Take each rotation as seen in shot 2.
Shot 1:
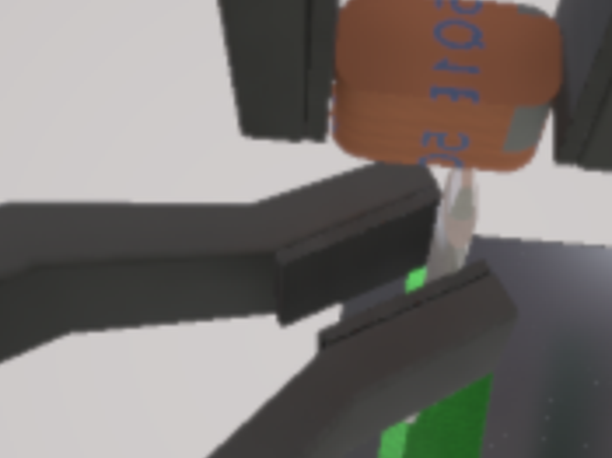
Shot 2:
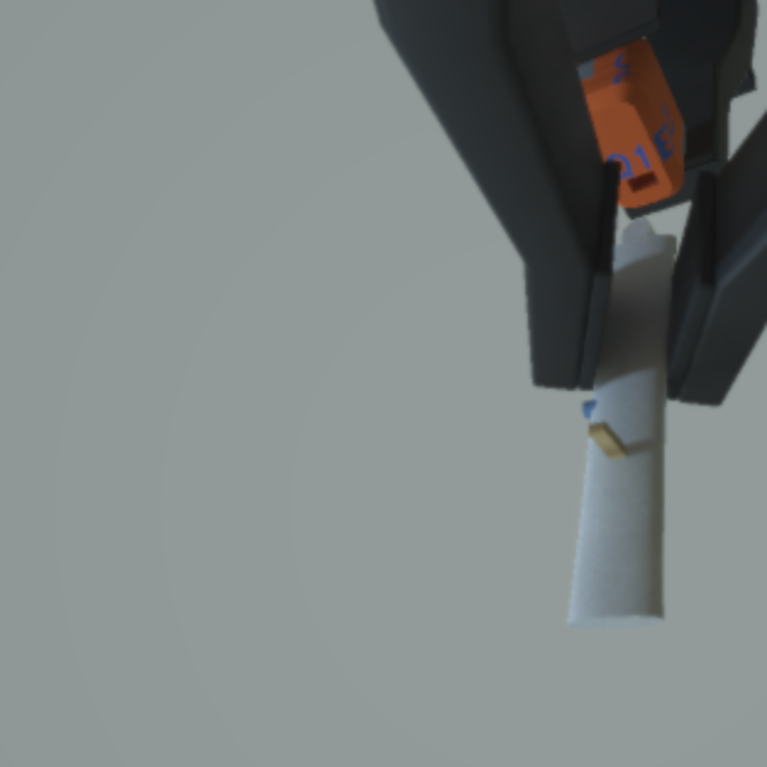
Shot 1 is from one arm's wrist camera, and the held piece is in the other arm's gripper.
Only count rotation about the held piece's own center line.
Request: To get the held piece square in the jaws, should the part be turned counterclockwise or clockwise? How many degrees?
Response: clockwise, 31°
